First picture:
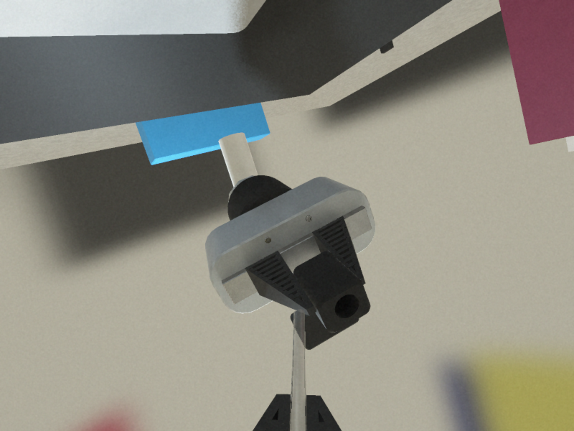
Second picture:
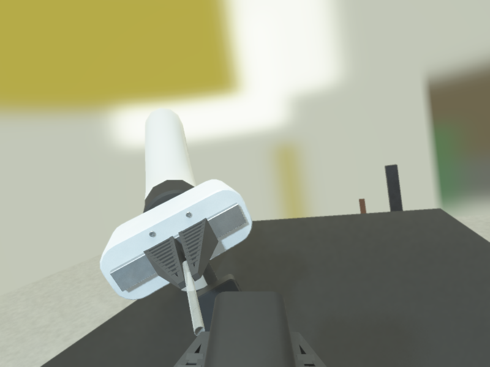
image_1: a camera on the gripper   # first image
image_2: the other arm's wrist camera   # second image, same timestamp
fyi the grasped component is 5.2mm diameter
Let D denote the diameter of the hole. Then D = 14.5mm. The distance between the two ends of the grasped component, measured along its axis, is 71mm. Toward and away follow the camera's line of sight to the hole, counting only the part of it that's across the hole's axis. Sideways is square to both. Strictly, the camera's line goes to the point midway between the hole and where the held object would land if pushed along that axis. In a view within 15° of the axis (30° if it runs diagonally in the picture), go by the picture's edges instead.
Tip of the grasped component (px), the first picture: (299, 313)
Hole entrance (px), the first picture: (347, 306)
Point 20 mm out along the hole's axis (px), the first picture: (367, 329)
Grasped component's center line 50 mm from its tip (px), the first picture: (298, 407)
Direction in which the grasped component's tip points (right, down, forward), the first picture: [0.06, -0.30, 0.95]
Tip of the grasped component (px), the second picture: (199, 331)
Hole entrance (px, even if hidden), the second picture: (251, 314)
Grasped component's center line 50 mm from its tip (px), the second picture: (188, 278)
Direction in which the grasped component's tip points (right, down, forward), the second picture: [0.29, 0.16, -0.94]
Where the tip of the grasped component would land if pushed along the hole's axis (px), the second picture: (196, 346)
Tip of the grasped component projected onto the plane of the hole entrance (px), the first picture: (293, 304)
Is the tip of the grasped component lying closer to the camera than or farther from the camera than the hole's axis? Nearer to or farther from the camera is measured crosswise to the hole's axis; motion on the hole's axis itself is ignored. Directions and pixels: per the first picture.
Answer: Closer
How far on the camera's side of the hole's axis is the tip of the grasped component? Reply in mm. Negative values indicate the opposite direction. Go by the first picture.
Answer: 22.6
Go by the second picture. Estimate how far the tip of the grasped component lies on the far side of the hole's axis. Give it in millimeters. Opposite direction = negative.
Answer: 21.6
